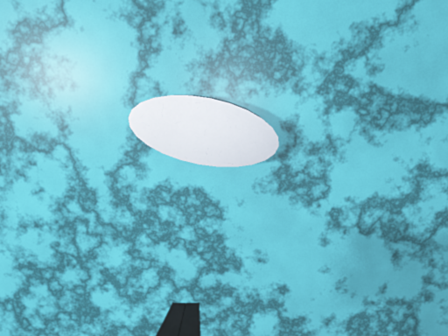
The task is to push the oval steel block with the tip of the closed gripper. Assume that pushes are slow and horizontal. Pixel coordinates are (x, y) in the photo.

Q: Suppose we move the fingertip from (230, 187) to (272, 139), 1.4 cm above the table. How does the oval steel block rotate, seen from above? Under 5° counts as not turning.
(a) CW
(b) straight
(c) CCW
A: c
